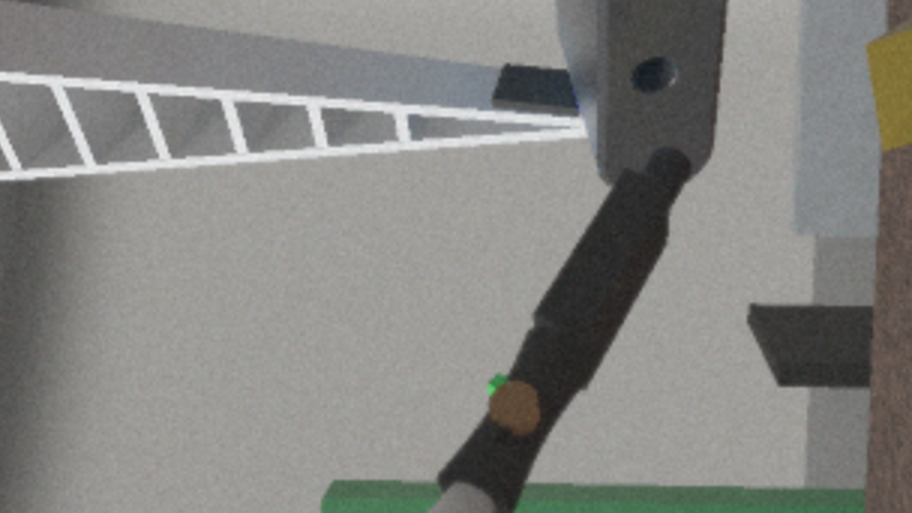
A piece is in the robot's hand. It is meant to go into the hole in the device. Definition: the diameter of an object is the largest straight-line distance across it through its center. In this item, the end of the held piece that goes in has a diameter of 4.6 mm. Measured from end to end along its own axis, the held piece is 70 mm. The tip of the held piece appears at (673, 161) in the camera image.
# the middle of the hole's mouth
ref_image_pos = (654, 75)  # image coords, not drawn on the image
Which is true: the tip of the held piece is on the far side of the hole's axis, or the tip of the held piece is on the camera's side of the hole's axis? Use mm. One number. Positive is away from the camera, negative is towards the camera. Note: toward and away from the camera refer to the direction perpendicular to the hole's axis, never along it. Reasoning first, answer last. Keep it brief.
Tip at (673, 161), hole at (654, 75)
Gap along the axis ≈ 12.7 mm
Pushed straight in, it lands at (644, 83)
Its miss has a component of 4.3 px away from the camera
Scale that way ≈ 6.28 px/mm
Offset = 4.3 / 6.28 = 0.7 mm
=> 0.7
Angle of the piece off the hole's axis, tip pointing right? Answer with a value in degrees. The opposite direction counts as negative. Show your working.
Tip at (673, 161)
30 mm back along its center line: (539, 387)
If it were straight, that would be at (762, 406)
The difference has a component of 204.2 px left
At about 11.43 px/mm, that's 204.2 / 11.43 = 17.9 mm
Its back end leans asin(17.9 / 30) = 37° that way, so its tip points right
=> 37
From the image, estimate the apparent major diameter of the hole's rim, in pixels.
46 px
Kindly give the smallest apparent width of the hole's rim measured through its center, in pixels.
33 px
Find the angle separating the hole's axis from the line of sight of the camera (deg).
44 degrees
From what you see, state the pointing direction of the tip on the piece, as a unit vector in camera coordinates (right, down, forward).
[0.42, -0.61, 0.67]
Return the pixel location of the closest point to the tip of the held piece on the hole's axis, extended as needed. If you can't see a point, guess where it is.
(683, 153)
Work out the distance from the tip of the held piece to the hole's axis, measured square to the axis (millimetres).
1.5 mm
